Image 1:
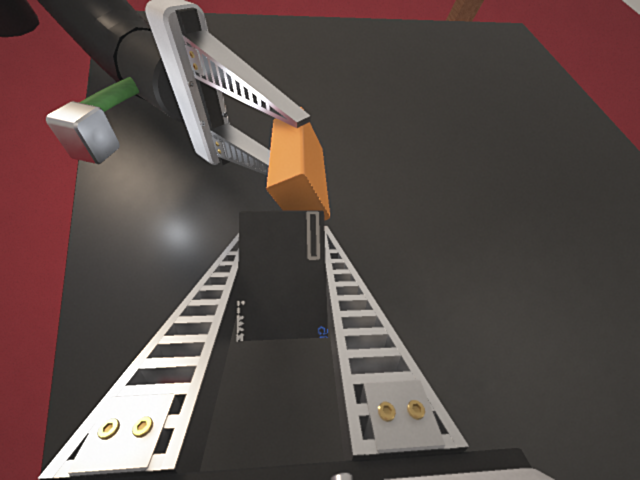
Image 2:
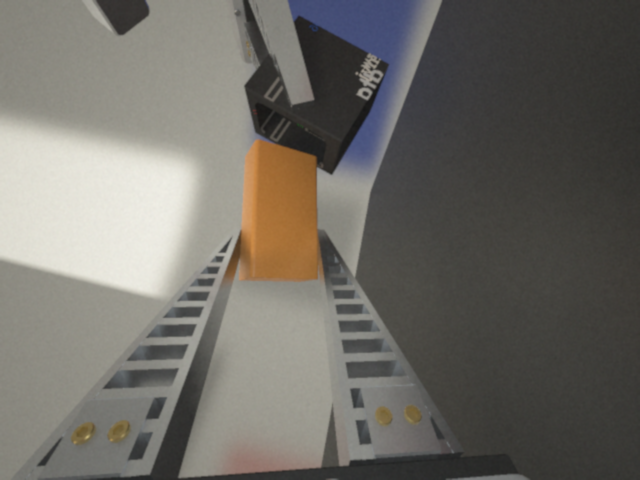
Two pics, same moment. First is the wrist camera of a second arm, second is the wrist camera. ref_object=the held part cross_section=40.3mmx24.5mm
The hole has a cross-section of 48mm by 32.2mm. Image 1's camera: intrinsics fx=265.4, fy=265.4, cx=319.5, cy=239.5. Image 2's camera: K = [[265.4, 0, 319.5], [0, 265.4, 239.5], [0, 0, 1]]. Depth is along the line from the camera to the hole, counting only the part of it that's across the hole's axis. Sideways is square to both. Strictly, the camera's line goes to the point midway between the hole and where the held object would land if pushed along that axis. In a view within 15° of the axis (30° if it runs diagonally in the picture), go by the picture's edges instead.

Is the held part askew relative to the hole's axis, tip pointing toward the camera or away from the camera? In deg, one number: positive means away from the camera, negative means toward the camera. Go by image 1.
-30
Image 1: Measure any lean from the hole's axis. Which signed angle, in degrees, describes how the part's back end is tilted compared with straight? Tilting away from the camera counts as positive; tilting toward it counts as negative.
+30°
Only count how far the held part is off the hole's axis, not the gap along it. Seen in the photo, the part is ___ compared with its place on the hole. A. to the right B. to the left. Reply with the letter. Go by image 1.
A
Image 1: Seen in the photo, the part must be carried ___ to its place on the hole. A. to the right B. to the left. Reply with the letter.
B
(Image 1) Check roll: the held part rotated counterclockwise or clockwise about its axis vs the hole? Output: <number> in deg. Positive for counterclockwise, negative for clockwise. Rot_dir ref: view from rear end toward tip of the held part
-26
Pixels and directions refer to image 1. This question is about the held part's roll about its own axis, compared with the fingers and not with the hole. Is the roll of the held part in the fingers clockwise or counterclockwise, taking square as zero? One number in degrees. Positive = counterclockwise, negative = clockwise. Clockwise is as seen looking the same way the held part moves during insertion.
-26
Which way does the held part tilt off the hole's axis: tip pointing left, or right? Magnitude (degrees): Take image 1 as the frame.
1 degree left
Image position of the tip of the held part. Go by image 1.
(300, 204)
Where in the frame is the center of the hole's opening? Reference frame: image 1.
(287, 223)
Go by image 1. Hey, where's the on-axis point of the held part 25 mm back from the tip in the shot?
(299, 178)
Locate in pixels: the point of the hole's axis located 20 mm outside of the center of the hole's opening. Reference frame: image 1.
(286, 191)
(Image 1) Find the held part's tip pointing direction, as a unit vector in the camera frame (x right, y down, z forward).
[0.06, 0.78, -0.63]
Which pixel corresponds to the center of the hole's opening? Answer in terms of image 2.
(290, 136)
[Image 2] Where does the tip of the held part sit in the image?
(281, 157)
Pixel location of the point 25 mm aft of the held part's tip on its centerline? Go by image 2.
(280, 193)
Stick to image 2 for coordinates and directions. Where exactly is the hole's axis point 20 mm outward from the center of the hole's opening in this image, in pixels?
(273, 161)
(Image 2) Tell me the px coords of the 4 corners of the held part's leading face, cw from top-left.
(256, 138), (317, 156), (300, 172), (244, 157)
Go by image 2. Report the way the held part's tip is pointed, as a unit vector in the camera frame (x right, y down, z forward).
[-0.01, -0.98, 0.22]
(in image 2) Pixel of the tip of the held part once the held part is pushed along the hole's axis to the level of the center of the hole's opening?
(290, 143)
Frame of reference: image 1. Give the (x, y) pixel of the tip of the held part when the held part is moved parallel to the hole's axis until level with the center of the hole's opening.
(300, 223)
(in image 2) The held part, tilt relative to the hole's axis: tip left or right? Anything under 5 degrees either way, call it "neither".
Left
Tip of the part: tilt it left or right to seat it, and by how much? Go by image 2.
Right by 28°
